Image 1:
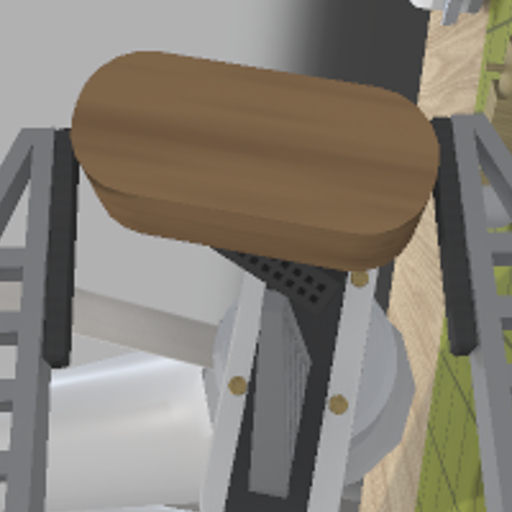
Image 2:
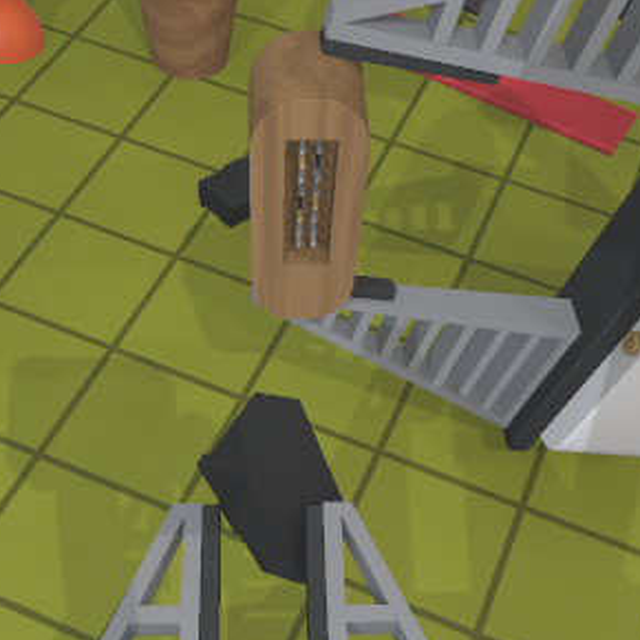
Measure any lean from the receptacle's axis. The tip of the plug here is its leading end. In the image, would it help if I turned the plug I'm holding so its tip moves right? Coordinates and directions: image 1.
Yes
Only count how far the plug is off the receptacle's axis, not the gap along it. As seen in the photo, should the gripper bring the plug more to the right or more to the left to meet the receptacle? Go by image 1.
It should bring it more to the left.
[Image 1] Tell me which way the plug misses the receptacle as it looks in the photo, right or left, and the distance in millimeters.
Right, 5.8 millimeters
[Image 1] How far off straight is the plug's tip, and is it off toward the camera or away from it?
30°, toward the camera
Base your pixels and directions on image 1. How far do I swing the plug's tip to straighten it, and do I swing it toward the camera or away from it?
30°, away from the camera
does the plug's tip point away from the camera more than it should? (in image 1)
no
